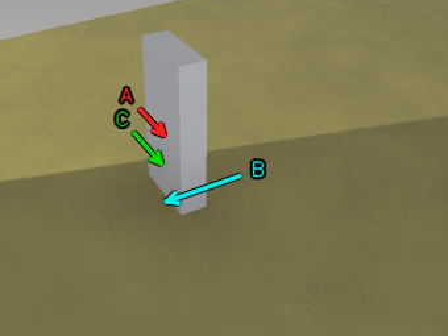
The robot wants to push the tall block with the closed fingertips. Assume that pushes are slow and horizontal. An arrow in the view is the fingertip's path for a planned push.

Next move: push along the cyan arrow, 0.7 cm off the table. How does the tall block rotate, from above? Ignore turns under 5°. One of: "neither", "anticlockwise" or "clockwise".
clockwise
